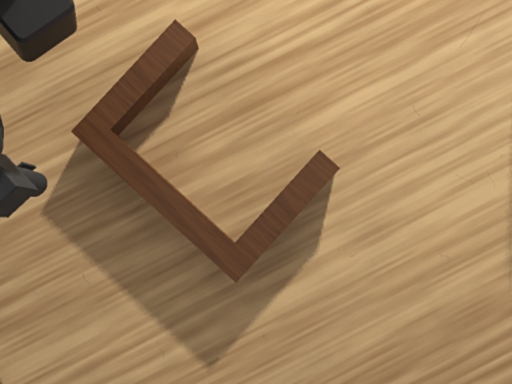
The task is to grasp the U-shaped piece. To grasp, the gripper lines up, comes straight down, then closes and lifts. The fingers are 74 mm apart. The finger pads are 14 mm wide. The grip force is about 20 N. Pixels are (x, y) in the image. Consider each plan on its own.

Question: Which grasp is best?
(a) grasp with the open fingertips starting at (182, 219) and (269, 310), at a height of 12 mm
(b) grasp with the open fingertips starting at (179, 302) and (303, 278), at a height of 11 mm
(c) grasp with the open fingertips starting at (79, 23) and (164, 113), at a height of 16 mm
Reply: (c)
